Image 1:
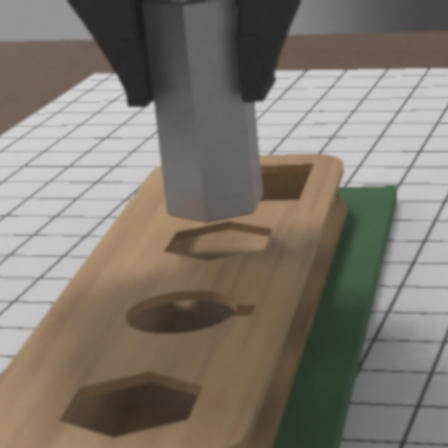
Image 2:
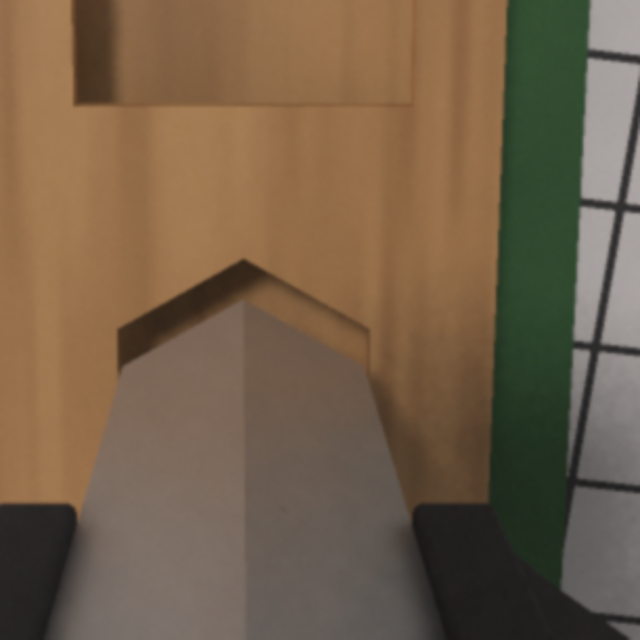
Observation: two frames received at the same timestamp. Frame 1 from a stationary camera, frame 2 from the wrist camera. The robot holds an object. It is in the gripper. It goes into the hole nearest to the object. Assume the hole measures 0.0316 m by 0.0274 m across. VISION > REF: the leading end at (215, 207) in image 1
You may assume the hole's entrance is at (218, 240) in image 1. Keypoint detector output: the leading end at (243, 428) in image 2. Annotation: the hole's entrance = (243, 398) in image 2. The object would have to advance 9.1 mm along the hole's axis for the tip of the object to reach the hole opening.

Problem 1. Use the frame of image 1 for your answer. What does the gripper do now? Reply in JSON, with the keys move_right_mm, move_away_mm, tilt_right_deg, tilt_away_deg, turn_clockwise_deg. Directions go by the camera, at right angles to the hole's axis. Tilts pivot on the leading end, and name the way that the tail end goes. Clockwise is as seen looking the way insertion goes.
{"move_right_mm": -0.1, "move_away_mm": -0.6, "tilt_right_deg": 0, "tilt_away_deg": 0, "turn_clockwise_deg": 0}
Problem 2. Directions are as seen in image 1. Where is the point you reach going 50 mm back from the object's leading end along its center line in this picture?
(196, 21)
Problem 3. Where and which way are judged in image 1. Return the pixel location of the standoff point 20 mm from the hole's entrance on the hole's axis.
(211, 169)
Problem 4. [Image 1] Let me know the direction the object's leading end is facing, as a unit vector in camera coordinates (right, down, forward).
[0.07, 0.91, 0.41]
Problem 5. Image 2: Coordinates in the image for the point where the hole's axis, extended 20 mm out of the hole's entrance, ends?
(243, 484)
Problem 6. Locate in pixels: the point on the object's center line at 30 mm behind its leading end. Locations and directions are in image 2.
(244, 597)
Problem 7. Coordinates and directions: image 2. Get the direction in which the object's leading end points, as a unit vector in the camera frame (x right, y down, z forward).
[0.00, -0.16, 0.99]
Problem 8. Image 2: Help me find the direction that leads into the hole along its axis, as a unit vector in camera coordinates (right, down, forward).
[0.00, -0.16, 0.99]
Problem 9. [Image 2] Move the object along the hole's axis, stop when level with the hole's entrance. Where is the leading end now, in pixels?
(243, 393)
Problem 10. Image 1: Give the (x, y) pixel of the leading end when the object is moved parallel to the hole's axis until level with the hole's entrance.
(219, 239)
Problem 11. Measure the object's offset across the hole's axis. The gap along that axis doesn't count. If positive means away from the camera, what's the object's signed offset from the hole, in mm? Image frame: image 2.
-0.6 mm
